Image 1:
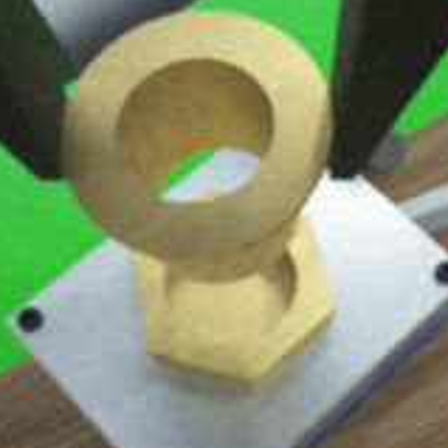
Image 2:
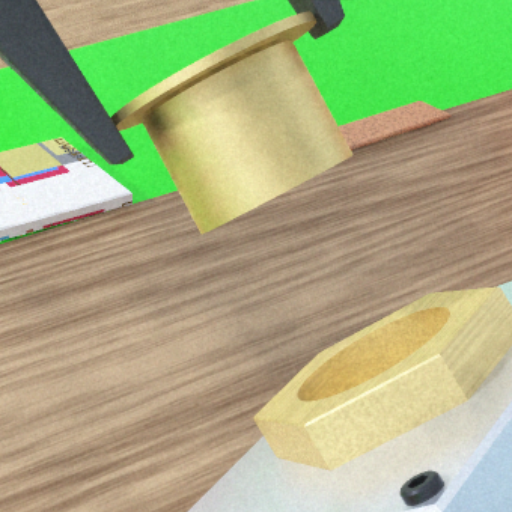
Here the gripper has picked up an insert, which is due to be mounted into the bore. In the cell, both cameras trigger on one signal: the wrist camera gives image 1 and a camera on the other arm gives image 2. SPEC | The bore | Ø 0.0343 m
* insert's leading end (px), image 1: (219, 206)
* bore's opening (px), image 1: (230, 280)
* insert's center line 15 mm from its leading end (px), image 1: (207, 169)
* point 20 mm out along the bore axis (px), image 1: (225, 243)
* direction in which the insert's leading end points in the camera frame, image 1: [0.09, 0.25, 0.96]
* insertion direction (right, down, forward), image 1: [0.02, 0.31, 0.95]
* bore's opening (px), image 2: (372, 353)
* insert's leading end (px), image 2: (276, 194)
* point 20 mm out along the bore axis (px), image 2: (320, 266)
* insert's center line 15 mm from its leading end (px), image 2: (241, 127)
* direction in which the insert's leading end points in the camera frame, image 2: [0.47, 0.88, -0.05]
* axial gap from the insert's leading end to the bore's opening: 36 mm
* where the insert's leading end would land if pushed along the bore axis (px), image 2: (372, 353)
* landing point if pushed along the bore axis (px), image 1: (230, 280)
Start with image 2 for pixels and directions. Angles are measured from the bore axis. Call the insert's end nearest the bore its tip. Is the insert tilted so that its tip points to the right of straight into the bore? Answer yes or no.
no
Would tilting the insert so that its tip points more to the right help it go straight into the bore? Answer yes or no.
yes
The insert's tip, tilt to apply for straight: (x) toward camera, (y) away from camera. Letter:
y
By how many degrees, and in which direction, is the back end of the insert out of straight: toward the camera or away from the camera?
4°, away from the camera
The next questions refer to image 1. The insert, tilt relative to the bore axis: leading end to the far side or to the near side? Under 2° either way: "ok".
far side
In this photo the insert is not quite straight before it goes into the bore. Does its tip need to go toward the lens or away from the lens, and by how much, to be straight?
Toward the lens, 3°
